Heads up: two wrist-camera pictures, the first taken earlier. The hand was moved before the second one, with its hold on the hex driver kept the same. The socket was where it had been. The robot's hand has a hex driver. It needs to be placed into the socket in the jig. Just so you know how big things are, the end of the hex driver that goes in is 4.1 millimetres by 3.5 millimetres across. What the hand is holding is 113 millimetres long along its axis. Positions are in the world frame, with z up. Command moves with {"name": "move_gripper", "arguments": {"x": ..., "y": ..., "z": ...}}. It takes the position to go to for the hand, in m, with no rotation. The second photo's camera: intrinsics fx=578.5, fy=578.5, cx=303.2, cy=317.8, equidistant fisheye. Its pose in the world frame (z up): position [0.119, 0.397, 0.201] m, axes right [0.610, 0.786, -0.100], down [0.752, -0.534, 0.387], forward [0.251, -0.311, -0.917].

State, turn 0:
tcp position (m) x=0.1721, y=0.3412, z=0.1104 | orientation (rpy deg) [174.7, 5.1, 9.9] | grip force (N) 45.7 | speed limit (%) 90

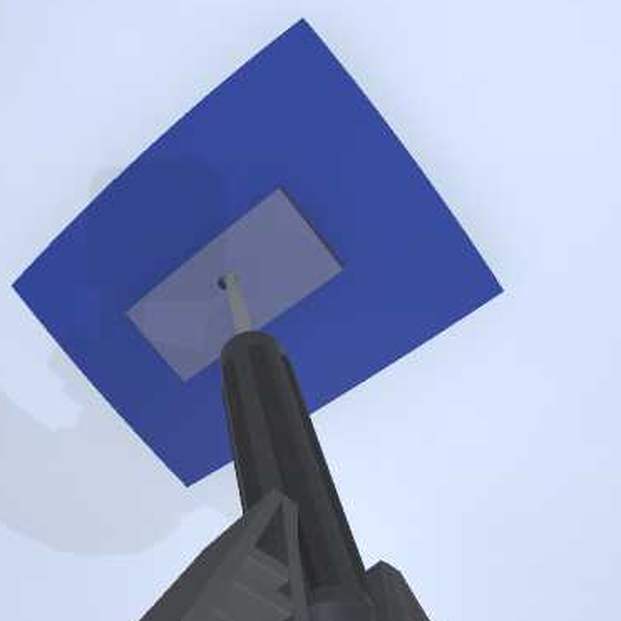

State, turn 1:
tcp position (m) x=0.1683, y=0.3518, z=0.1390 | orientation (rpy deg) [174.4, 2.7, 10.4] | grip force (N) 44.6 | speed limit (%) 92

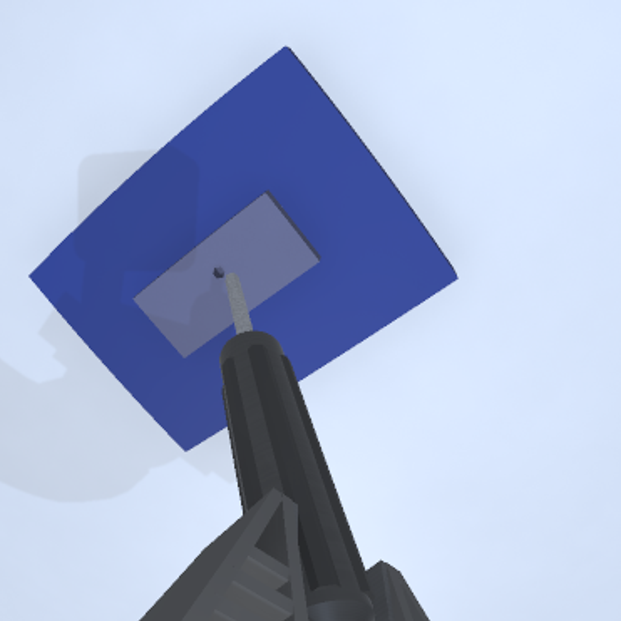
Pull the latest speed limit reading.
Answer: 92%
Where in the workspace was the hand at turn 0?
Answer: x=0.1721, y=0.3412, z=0.1104
